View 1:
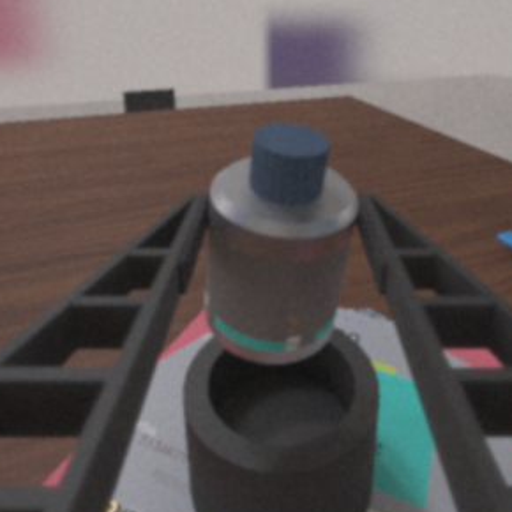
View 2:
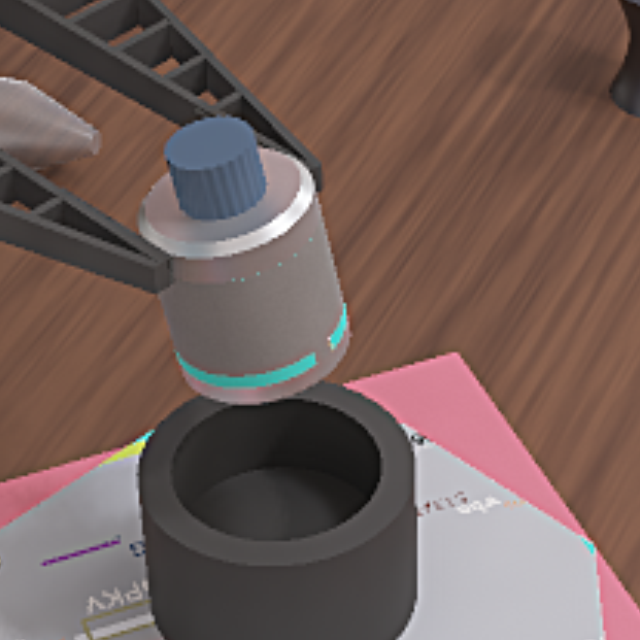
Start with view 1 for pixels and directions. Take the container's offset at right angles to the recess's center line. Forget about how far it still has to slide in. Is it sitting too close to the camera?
Yes

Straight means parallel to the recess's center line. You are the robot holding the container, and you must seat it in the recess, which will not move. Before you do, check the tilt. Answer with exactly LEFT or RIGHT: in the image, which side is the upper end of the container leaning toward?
RIGHT

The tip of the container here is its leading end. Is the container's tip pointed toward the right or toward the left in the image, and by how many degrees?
Toward the left, 6°

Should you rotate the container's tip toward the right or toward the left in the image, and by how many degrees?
Toward the right, 6°

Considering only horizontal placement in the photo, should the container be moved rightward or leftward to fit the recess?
It should be moved rightward.

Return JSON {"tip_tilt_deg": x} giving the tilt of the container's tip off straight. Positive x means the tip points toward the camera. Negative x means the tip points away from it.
{"tip_tilt_deg": -8}
